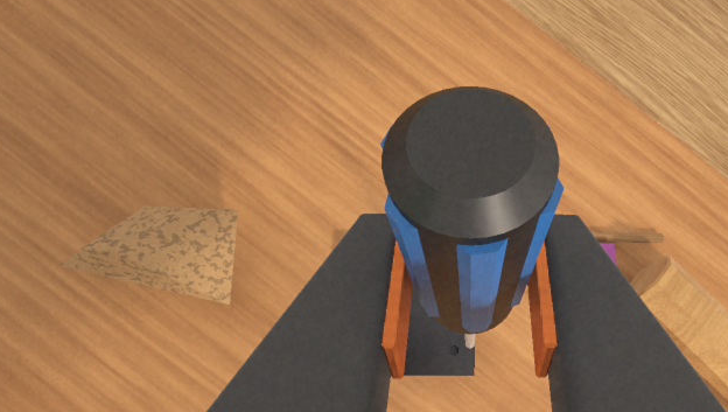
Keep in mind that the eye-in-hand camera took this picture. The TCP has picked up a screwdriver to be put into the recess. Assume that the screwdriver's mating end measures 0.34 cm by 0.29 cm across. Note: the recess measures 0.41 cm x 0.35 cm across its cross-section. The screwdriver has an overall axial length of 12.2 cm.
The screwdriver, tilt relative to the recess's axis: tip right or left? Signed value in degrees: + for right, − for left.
11
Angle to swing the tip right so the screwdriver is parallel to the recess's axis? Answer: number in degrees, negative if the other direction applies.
-11
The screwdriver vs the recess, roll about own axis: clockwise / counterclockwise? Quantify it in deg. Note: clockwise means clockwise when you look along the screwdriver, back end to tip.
Hard to tell from this view: probably between 22° clockwise and 12° counterclockwise. A closer look or another angle would help.
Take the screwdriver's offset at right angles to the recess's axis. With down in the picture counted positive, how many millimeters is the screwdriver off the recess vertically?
-2.1 mm
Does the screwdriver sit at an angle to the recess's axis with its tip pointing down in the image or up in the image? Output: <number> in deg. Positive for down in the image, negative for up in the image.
9
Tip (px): [470, 343]
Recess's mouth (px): [454, 350]
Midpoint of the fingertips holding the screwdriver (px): [470, 231]
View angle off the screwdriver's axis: 10°
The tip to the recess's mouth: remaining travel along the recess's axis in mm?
Can't tell exactly from nearly end-on: probably 31 to 52 mm. A side view would help.
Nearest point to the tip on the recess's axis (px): [470, 350]
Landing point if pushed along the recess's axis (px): [453, 345]
